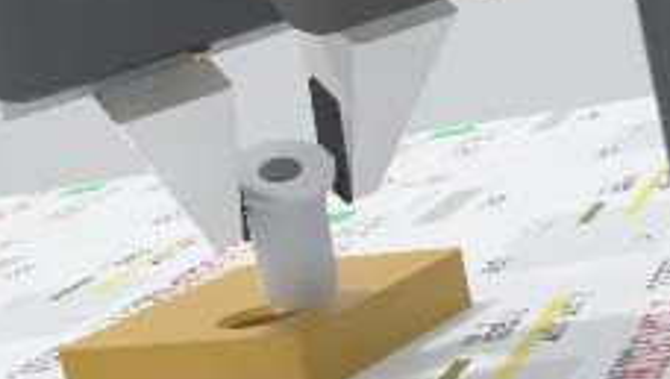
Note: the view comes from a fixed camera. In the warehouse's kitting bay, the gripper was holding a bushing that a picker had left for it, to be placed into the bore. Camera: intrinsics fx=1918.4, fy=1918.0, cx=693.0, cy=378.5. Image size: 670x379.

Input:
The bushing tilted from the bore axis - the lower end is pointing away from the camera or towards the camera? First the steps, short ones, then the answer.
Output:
If it were straight, the bushing would be seen about 79° from end-on
It's seen about 52° from end-on
Its top leans 79 - 52 = 27° towards the camera, so its lower end points away from the camera
Answer: away
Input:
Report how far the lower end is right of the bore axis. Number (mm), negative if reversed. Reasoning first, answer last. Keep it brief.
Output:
Lower end at (299, 285), bore at (262, 315)
Gap along the axis ≈ 4.4 mm
Pushed straight in, it lands at (303, 302)
Its miss has a component of 42.7 px right
Scale that way ≈ 4.3 px/mm
Offset = 42.7 / 4.3 = 9.9 mm
Answer: 9.9
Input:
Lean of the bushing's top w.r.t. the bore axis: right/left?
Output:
right
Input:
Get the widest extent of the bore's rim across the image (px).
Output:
82
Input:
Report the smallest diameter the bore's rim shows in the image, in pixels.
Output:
16
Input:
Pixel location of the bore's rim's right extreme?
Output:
(302, 306)
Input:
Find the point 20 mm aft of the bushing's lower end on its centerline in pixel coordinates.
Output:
(288, 217)
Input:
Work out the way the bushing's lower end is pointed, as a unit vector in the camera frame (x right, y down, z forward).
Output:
[-0.01, 0.75, 0.66]
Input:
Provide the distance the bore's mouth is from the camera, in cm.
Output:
46.4 cm
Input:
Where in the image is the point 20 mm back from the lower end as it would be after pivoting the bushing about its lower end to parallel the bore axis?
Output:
(280, 203)
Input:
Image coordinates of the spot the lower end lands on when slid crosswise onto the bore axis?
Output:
(258, 297)
